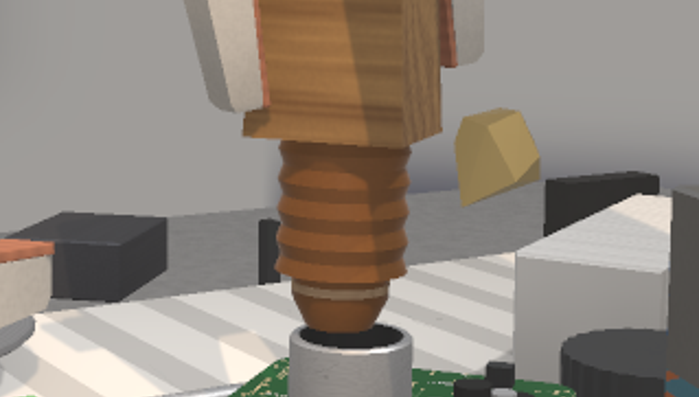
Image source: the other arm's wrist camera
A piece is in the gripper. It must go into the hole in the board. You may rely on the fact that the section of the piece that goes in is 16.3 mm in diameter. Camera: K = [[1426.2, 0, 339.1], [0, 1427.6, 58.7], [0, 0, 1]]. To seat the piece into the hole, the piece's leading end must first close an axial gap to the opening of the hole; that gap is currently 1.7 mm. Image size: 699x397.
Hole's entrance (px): [351, 334]
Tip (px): [339, 324]
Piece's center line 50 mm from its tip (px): [349, 25]
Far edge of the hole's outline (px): [351, 321]
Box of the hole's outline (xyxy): [298, 321, 403, 349]
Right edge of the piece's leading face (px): [373, 325]
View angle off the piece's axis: 76°
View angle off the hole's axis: 75°
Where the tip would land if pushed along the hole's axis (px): [338, 334]
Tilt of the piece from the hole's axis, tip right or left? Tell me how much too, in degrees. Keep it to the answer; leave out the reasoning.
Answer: Left, 1°
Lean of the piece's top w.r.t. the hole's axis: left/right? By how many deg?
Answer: Right, 1°
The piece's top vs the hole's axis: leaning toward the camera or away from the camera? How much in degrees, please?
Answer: 0°
